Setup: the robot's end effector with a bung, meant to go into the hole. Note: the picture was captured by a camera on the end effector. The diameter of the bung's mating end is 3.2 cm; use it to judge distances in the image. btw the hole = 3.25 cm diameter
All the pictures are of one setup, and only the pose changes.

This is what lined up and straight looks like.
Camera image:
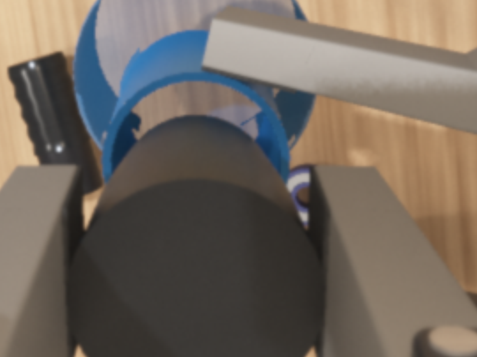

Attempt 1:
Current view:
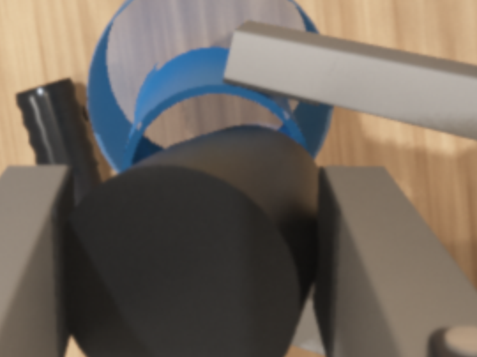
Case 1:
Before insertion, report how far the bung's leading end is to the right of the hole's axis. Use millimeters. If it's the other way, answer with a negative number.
+6
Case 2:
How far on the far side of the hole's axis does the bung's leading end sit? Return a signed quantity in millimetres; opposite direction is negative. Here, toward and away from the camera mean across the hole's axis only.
+1
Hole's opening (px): x=216, y=179
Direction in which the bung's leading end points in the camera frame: [0.28, -0.23, 0.93]

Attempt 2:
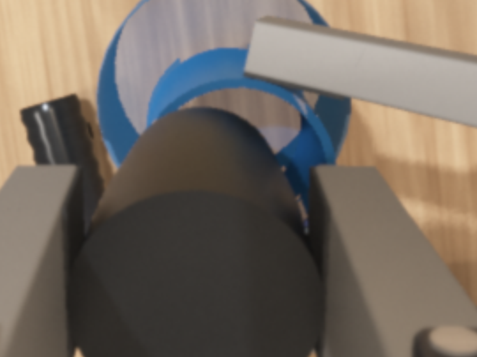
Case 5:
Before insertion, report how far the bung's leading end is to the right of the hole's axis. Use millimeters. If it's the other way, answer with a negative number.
-6
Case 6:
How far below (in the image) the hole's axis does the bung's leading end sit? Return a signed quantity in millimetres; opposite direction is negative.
0
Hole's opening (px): x=236, y=177
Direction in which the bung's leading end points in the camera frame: [0.03, -0.37, 0.93]

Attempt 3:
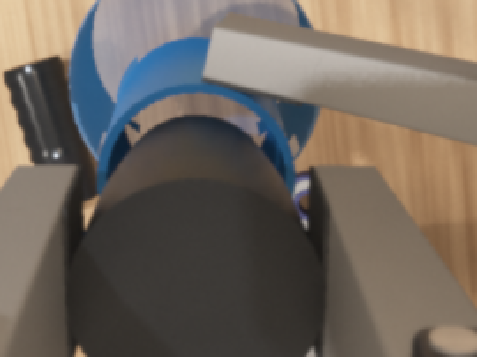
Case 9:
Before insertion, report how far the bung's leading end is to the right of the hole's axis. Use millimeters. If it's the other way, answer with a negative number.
0
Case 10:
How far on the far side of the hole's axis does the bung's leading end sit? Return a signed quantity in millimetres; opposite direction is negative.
0
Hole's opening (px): x=196, y=180
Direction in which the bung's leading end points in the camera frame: [0.00, -0.31, 0.95]

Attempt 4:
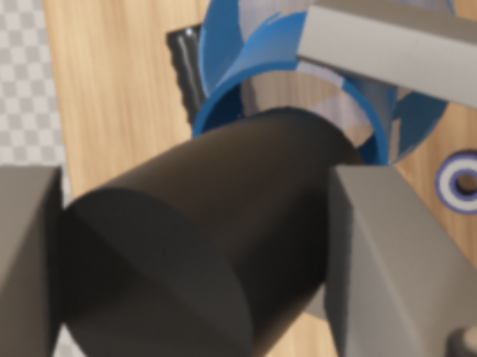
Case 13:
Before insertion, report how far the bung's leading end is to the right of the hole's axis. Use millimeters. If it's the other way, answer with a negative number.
+3
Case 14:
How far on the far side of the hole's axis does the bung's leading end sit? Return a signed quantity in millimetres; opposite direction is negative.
0
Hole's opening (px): x=286, y=158
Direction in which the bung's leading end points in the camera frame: [0.54, -0.36, 0.76]

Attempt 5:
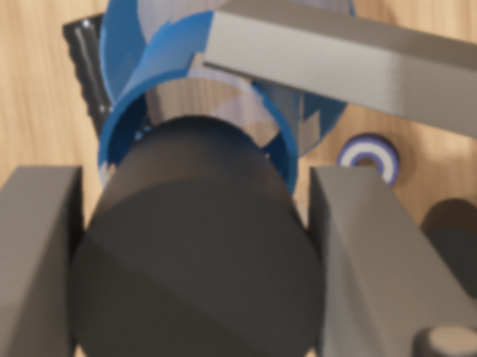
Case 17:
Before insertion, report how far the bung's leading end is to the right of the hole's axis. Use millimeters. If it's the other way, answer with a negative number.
+1
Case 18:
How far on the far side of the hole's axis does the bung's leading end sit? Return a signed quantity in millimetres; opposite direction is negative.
+3
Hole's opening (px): x=196, y=166
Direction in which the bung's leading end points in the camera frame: [0.00, -0.31, 0.95]

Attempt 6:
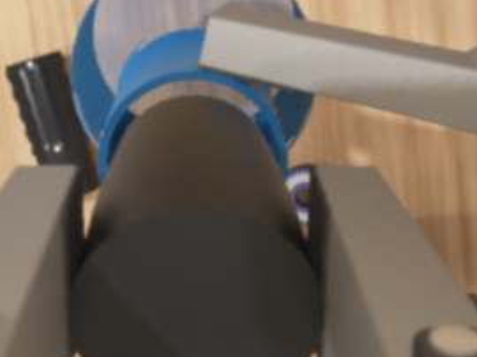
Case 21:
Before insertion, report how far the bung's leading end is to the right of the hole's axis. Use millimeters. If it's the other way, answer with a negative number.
0
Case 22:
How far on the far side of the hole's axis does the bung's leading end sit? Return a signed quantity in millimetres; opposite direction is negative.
-4
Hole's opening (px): x=193, y=164
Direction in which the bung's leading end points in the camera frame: [-0.01, -0.45, 0.89]

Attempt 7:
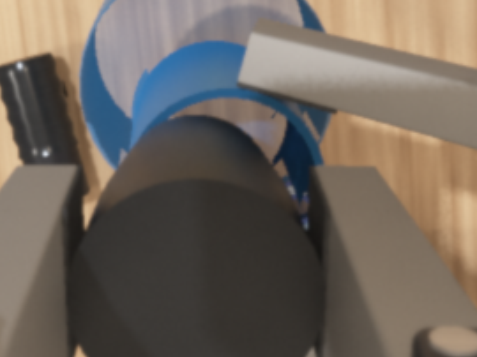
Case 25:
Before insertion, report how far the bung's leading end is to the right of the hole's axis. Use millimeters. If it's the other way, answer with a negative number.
-5
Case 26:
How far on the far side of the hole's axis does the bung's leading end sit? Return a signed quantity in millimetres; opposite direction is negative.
-1
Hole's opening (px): x=226, y=186
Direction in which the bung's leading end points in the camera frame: [0.00, -0.31, 0.95]
